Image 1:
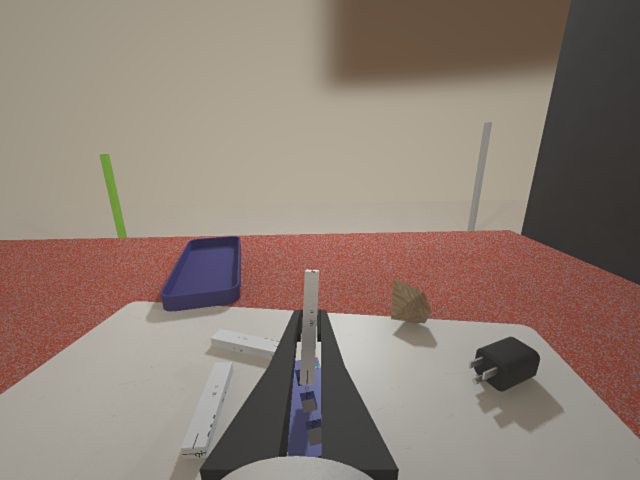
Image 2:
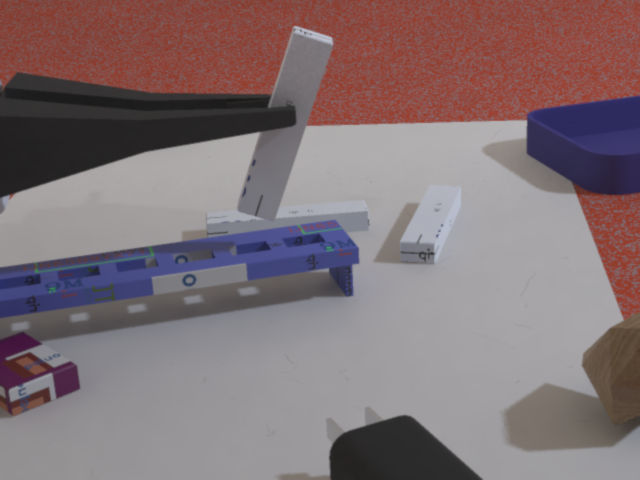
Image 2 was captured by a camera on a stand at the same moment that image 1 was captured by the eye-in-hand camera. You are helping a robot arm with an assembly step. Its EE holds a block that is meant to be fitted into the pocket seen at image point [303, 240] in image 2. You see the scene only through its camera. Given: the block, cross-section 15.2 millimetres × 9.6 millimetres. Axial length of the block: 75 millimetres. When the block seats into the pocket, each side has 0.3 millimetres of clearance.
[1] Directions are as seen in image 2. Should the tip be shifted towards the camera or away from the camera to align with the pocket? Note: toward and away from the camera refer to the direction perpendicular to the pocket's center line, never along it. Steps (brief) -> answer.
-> Image 2: tip at [255, 212], pocket at [303, 240]
Image 1: tip at [307, 380], pocket at [303, 376]
Let g be the gap along the axis, d the offset away from image 2's camera, and s the offset to the right in image 2
s ≈ -18.4 mm
In image 2 it looks 12.2 mm out along the axis: 0.93 g + 0.37 d + 0.01 s = 12.2
In image 1 it looks 2.7 mm across the axis (right is positive): -1.0 d + 0.06 s = 2.7
Solving: g = 14.8 mm, d = -3.8 mm
Final answer: away

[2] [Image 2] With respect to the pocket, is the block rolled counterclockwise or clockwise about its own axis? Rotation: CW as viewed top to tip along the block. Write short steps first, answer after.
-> Across its tip, its midline runs from [238, 207] to [272, 217]
Matched to the pocket, that would run from [238, 208] to [272, 215]
So it's rolled about 13° clockwise
Final answer: clockwise

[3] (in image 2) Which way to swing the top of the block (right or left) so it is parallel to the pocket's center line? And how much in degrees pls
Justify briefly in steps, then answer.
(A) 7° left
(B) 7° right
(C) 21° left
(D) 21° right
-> Tip at [255, 212]
50 mm back along its center line: [293, 96]
If it were straight, that would be at [246, 89]
The difference has a component of 46.4 px right
At about 2.63 px/mm, that's 46.4 / 2.63 = 17.6 mm
Its top leans asin(17.6 / 50) = 21° that way, so its tip points left
Final answer: C

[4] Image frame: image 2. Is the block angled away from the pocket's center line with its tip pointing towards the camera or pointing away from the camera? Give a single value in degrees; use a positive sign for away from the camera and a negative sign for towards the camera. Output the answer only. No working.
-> 3
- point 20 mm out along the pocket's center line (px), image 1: [302, 355]
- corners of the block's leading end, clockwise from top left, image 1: [301, 375], [313, 375], [313, 385], [300, 384]
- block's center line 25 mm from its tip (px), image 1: [308, 343]
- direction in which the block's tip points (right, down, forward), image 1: [-0.04, 1.00, -0.06]
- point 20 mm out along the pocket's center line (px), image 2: [300, 193]
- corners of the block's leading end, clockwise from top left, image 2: [238, 203], [273, 212], [272, 221], [238, 211]
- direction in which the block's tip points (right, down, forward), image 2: [-0.31, 0.87, 0.38]
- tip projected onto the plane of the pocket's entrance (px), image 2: [258, 246]
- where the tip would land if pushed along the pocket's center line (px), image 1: [307, 396]

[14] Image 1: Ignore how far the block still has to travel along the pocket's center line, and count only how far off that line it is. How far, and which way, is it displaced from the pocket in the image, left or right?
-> 2.9 mm right
